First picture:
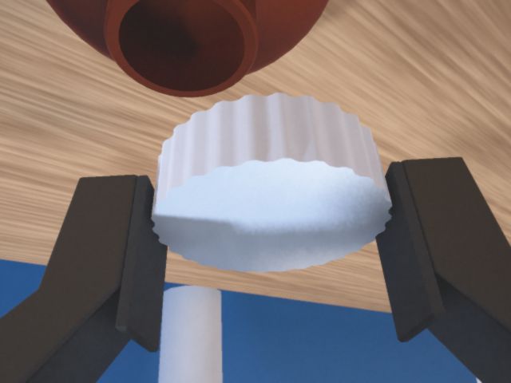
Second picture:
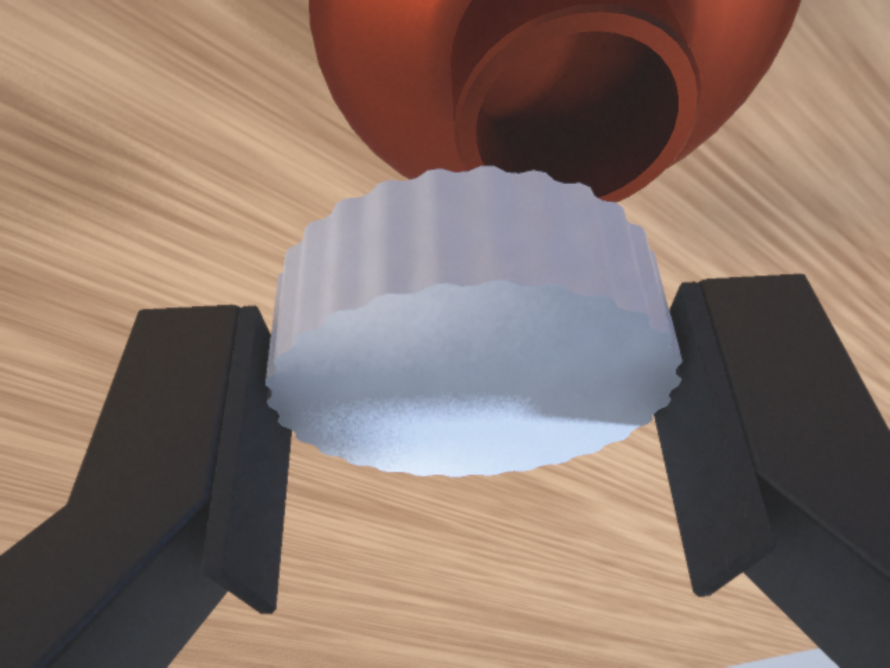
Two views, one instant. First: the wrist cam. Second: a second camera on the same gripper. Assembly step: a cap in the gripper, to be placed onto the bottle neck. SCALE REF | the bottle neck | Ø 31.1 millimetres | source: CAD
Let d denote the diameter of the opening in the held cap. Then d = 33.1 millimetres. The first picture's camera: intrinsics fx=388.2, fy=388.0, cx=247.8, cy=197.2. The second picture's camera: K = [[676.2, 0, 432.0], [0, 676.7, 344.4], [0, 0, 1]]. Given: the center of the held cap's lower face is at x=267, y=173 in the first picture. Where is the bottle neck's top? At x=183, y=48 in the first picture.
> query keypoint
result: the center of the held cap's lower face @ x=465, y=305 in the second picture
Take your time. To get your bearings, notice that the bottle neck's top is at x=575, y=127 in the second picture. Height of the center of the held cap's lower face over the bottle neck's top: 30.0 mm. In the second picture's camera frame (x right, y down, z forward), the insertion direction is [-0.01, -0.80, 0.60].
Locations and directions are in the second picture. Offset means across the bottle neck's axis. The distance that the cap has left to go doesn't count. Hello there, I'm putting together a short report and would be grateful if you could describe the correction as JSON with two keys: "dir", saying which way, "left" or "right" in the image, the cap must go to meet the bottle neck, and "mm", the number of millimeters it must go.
{"dir": "right", "mm": 14.9}
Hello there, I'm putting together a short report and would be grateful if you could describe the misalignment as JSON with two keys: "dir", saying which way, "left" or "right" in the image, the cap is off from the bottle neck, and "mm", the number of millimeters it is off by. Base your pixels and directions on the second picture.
{"dir": "left", "mm": 14.9}
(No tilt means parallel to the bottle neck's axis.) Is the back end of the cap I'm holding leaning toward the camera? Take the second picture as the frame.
No.
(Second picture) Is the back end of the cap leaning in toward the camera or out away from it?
away
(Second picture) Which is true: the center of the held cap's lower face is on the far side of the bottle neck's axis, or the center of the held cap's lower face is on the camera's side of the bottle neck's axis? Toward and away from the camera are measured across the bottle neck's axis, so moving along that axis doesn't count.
camera's side
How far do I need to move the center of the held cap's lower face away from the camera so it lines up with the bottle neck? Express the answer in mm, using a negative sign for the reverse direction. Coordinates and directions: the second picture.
4.0
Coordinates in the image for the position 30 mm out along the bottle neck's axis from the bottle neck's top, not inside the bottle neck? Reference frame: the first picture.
x=177, y=174
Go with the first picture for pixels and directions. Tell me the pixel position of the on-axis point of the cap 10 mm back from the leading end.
x=270, y=224
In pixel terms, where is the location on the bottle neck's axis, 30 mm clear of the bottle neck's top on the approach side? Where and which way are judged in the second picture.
x=616, y=307
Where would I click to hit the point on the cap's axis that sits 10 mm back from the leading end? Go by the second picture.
x=471, y=393
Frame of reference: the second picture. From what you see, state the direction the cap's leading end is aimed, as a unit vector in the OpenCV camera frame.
[-0.03, -0.85, 0.53]
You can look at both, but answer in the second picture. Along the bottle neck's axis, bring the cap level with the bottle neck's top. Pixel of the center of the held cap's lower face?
x=455, y=124
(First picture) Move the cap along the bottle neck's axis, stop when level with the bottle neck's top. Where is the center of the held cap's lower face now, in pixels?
x=257, y=49
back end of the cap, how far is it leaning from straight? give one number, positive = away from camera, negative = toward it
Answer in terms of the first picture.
-5°
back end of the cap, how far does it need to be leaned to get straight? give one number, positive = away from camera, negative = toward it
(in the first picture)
+5°
